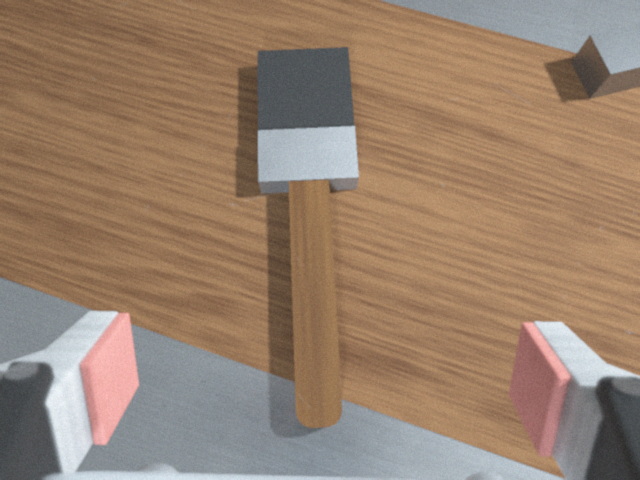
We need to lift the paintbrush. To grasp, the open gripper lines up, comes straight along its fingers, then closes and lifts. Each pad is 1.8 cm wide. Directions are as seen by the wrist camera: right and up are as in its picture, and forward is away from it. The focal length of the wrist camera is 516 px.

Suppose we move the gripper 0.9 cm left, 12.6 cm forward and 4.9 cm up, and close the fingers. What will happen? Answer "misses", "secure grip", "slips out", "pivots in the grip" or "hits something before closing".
secure grip
